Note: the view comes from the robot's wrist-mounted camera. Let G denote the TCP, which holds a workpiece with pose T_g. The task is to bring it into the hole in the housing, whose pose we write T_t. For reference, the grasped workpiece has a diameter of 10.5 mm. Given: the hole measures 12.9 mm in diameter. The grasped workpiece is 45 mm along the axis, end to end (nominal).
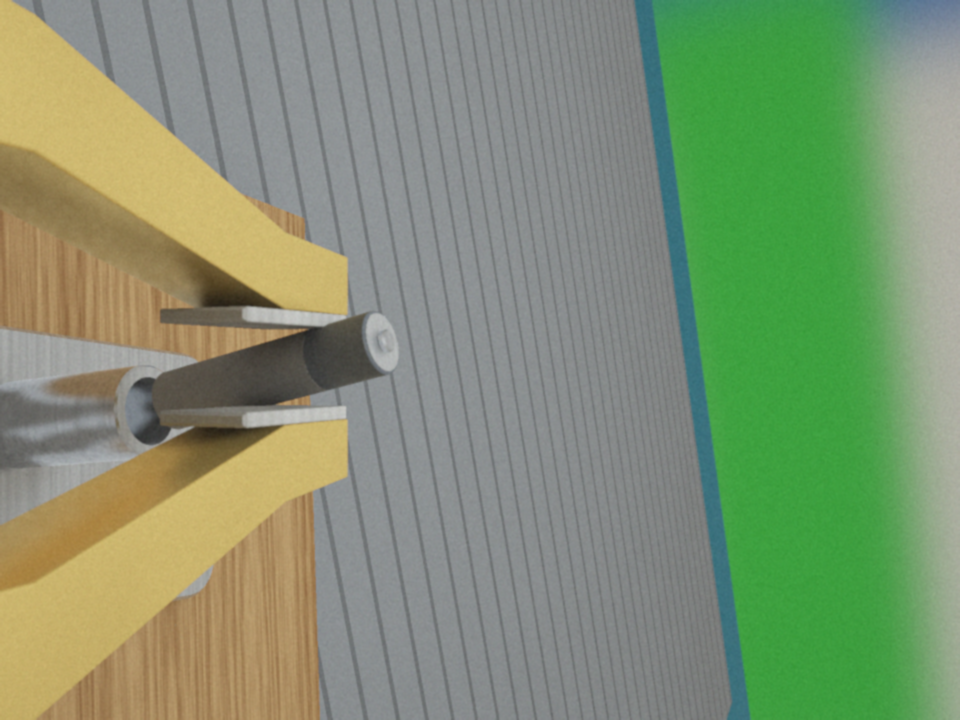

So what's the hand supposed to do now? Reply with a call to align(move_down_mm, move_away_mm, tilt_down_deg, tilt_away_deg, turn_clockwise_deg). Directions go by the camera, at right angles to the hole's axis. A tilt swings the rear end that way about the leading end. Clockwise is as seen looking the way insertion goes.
align(1.5, 7.0, 7, 1, 0)
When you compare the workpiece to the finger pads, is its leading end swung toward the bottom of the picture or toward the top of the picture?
Down
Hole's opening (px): [150, 411]
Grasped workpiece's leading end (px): [172, 400]
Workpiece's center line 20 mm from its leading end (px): [262, 375]
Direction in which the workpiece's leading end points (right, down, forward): [-0.89, 0.23, 0.41]
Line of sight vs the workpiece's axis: 49°
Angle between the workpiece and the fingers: 89°
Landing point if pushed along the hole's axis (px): [122, 406]
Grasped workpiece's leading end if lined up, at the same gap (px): [199, 406]
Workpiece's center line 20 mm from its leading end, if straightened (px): [265, 390]
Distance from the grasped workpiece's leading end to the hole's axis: 7 mm
